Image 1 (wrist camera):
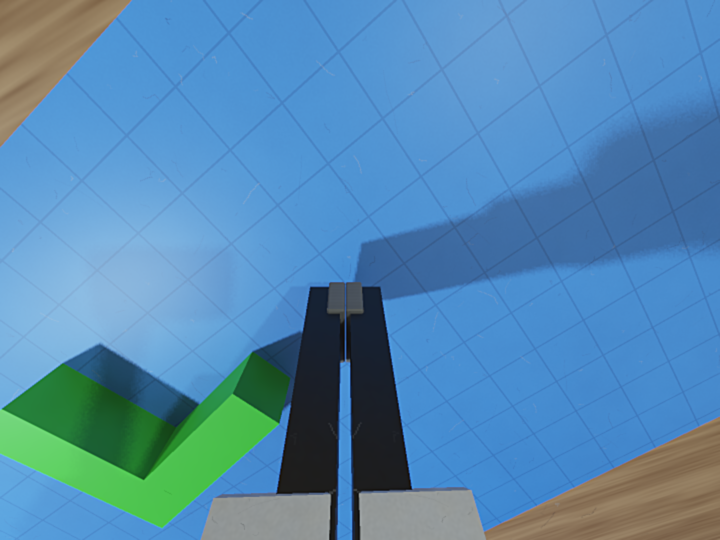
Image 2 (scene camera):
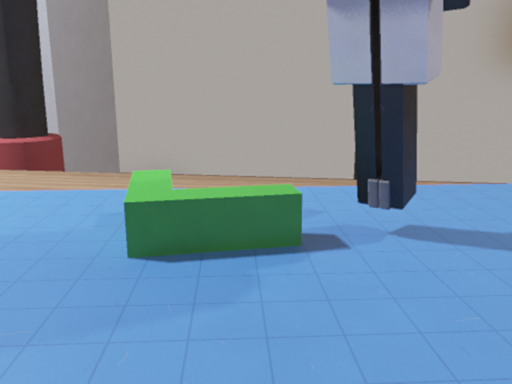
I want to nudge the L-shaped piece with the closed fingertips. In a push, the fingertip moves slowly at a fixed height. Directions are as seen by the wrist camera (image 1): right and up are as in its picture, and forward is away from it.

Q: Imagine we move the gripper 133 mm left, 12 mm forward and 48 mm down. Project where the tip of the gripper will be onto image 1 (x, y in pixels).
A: (31, 418)

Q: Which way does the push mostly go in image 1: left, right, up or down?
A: left

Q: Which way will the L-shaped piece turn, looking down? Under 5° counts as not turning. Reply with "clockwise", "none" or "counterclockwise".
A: counterclockwise
